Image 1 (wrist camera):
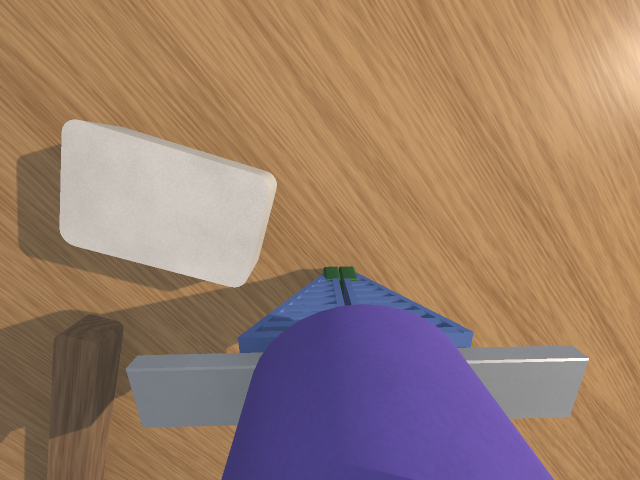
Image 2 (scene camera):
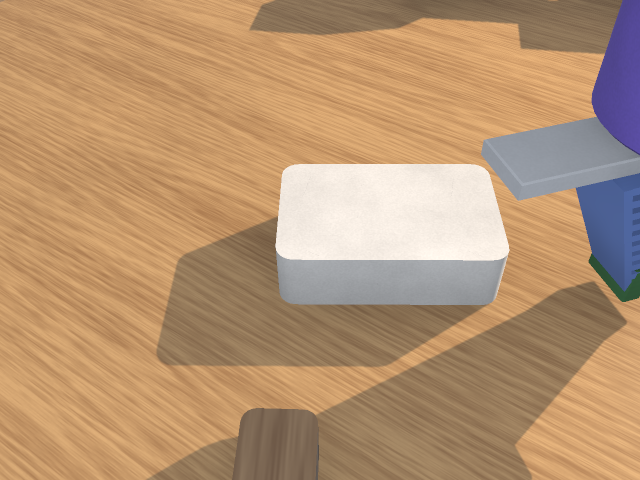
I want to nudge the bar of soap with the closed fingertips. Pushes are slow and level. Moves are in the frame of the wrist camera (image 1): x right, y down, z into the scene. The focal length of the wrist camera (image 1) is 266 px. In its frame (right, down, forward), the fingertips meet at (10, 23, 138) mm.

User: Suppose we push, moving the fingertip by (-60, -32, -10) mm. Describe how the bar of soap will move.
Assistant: It slides along with almost no turn.
